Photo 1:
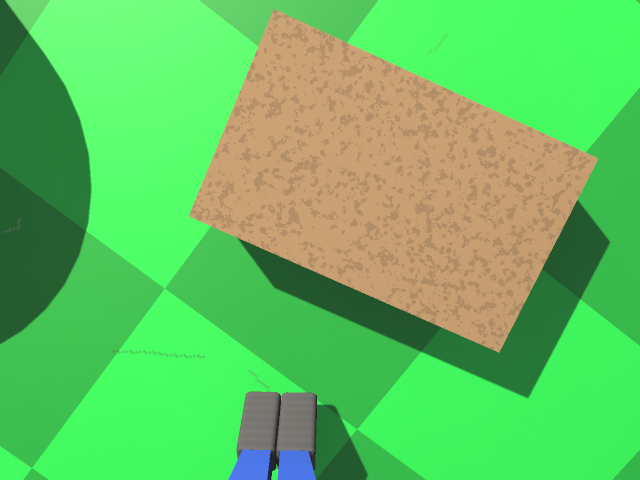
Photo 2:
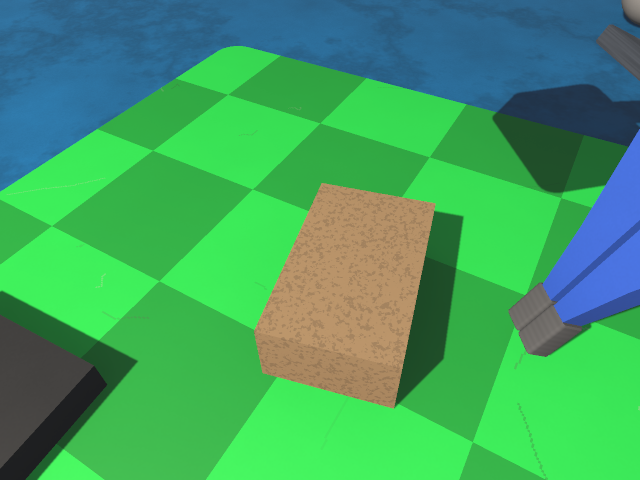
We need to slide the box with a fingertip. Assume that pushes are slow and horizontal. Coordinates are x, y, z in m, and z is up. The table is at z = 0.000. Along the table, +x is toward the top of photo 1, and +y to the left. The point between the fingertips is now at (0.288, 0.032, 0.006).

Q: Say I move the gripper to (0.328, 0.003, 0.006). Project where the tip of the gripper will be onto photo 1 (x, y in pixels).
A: (407, 239)

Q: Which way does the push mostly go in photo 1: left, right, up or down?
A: up

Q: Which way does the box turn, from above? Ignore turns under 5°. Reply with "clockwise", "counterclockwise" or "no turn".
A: counterclockwise

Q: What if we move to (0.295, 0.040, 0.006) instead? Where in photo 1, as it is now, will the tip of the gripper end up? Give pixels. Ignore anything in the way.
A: (245, 374)
